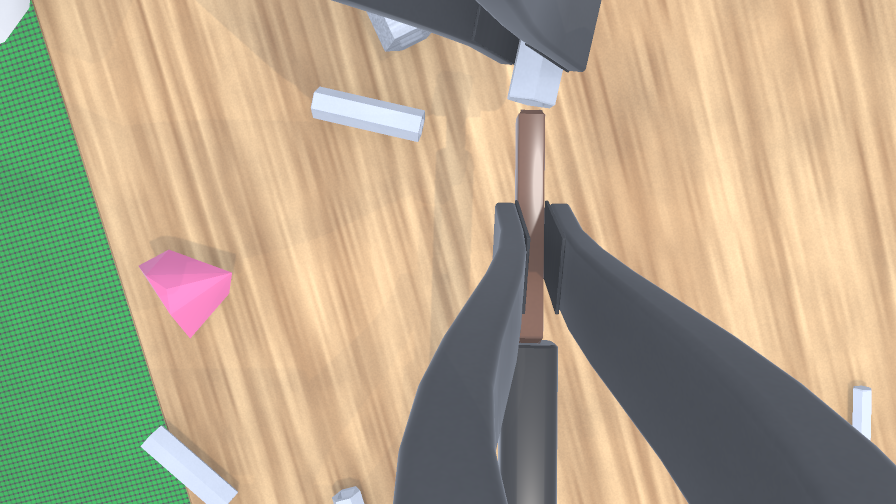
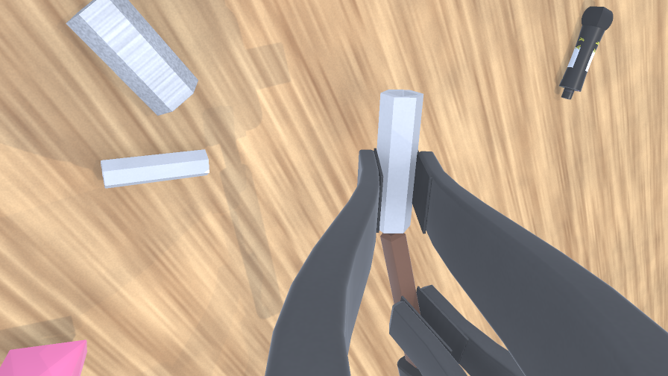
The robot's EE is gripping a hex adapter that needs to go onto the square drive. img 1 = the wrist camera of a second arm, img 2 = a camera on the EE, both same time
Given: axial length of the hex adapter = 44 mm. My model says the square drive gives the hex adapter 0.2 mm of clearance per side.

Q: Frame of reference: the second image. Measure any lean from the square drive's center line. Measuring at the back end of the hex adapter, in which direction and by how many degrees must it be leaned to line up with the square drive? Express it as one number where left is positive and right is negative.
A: +14°

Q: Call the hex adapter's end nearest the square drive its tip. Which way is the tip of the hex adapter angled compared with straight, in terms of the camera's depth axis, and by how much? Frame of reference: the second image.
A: Away from the camera, 2°
